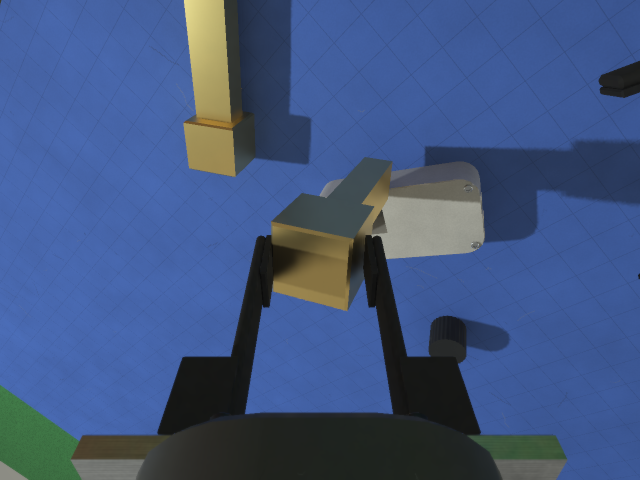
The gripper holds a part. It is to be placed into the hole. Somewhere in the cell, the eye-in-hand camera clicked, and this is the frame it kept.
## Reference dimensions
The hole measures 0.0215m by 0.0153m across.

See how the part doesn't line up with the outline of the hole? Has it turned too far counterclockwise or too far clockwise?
clockwise
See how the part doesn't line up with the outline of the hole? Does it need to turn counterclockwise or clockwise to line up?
counterclockwise
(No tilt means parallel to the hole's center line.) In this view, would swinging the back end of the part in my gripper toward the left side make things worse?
Yes
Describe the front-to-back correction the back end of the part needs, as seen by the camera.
Leaning away from the camera
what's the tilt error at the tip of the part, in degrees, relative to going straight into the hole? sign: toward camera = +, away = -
-3.9°
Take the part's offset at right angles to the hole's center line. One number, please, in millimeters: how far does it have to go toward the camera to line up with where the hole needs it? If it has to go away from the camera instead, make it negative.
-25.2 mm
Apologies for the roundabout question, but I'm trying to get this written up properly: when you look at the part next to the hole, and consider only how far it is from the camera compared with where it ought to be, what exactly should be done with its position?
Move it farther from the camera
